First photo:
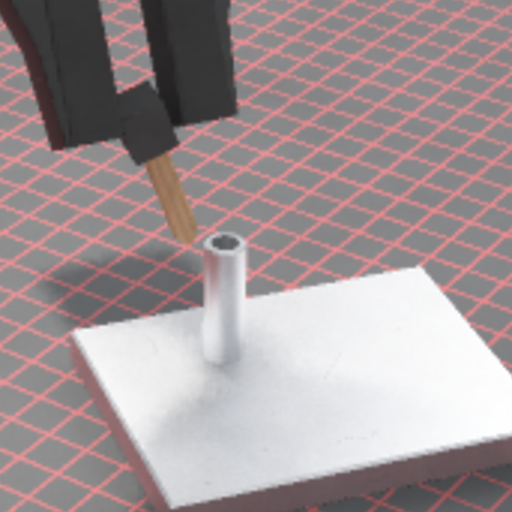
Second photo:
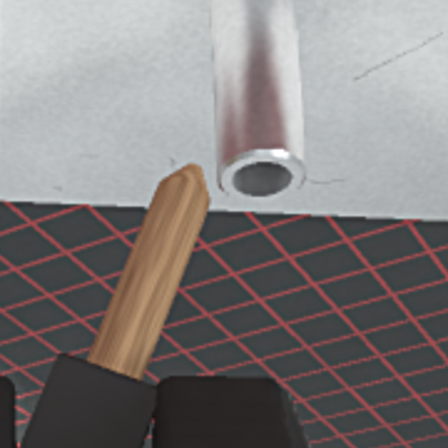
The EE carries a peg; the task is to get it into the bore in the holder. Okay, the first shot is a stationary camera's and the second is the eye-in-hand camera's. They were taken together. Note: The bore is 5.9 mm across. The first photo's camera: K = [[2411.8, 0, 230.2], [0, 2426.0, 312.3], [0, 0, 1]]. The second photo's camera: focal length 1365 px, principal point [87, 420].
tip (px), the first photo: [190, 242]
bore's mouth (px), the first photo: [225, 242]
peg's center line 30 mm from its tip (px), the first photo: [144, 127]
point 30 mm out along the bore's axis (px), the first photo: [227, 110]
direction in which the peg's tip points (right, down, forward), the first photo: [0.29, 0.72, 0.63]
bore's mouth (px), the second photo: [261, 179]
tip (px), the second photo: [194, 168]
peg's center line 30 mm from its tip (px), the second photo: [88, 435]
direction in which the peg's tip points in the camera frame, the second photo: [0.34, -0.85, 0.39]
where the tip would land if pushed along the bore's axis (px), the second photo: [194, 164]
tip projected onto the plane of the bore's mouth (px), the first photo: [190, 244]
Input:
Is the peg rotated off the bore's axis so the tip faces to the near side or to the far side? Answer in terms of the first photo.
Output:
far side
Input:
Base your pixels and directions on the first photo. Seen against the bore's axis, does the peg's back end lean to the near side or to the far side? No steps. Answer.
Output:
near side
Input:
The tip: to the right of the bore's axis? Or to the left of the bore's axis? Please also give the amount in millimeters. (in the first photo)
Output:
left, 7 mm
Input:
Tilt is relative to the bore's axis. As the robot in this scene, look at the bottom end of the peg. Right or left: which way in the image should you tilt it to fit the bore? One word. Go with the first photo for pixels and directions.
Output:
left
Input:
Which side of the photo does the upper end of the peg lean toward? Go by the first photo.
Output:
The left.
